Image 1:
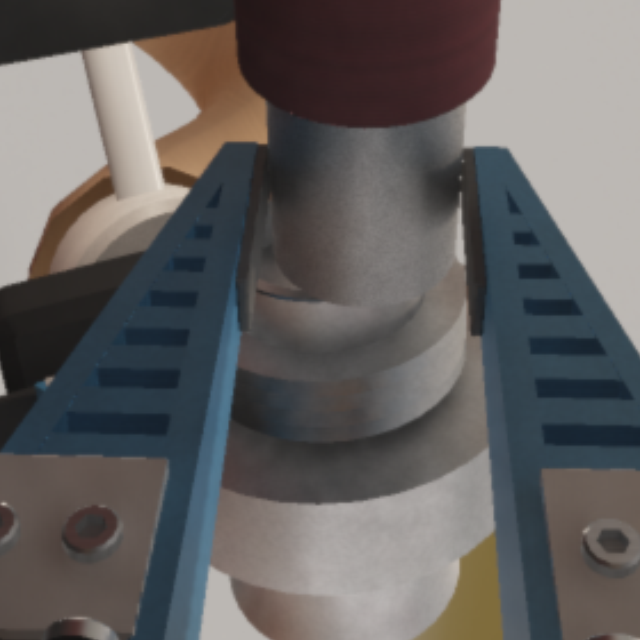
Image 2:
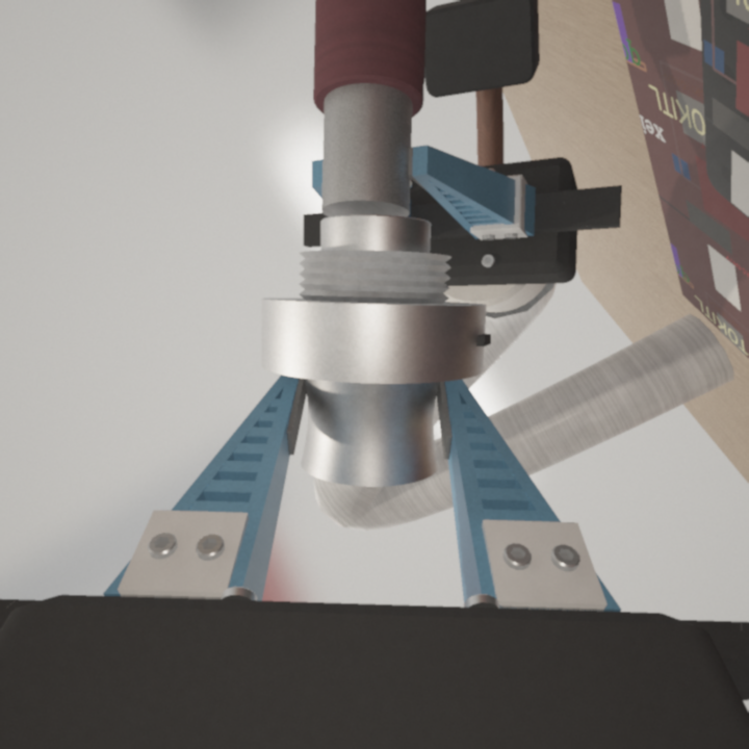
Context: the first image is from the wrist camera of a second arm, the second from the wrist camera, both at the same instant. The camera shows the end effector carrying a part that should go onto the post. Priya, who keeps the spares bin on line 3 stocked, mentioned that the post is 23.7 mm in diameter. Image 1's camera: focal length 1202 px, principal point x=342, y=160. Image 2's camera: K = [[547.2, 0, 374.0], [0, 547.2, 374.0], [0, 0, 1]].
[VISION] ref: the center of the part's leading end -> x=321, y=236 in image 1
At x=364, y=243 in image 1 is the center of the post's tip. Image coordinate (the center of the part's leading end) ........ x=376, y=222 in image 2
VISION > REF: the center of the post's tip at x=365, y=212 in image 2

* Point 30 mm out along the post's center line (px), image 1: x=362, y=398
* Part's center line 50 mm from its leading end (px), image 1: x=339, y=498
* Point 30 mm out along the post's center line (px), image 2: x=362, y=323
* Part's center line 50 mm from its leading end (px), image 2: x=371, y=412
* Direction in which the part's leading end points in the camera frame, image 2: [0.03, -0.99, -0.15]
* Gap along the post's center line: 4.3 mm
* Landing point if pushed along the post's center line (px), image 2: x=376, y=205
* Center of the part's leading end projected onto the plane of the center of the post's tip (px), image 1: x=321, y=212
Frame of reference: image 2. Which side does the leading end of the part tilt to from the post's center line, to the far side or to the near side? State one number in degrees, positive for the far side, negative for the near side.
-7.0
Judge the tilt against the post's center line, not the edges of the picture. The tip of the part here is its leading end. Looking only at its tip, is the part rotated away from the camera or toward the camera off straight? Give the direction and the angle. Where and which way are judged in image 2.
Toward the camera, 7.0°
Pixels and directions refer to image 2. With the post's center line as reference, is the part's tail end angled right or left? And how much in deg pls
Right, 0.1°
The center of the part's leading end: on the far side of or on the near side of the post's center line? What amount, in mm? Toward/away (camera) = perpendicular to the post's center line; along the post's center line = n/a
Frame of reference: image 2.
Near side, 7.9 mm
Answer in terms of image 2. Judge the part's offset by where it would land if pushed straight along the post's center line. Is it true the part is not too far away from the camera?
Yes
